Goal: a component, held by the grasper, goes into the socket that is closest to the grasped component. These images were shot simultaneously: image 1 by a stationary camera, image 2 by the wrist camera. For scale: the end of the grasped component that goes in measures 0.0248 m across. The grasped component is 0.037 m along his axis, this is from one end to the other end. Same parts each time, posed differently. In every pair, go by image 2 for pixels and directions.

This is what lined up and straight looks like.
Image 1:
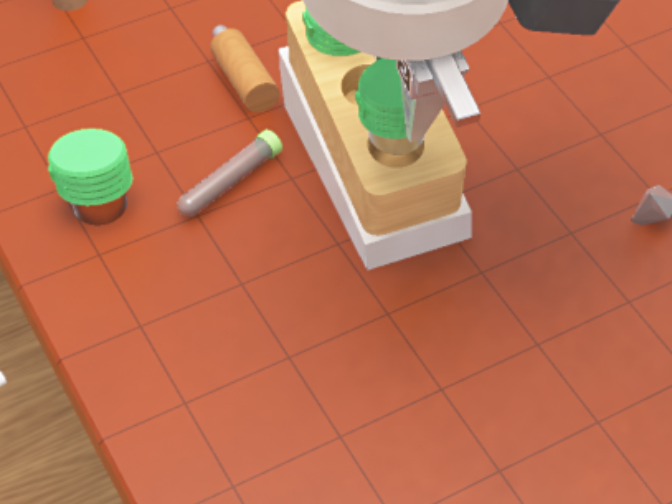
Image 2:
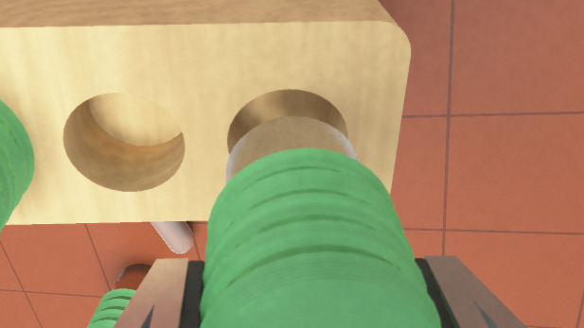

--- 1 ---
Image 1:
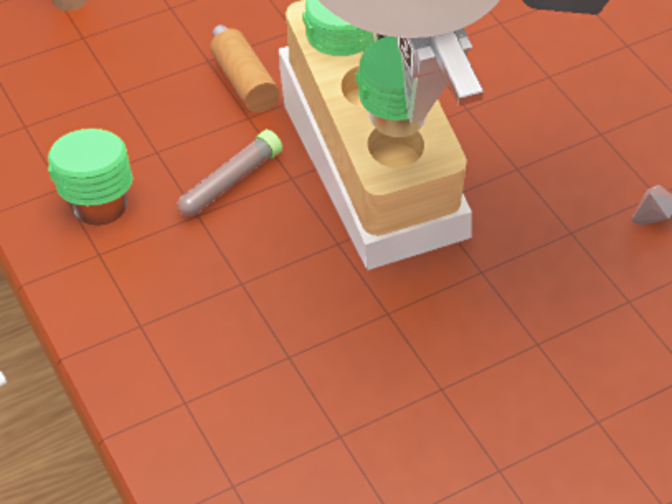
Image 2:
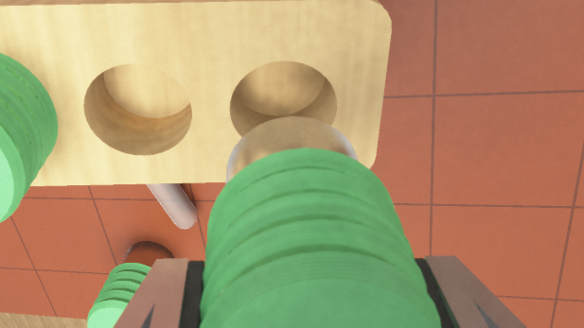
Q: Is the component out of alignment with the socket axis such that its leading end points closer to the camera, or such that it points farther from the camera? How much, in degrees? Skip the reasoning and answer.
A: 0°
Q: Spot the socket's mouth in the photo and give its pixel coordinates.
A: [283, 109]
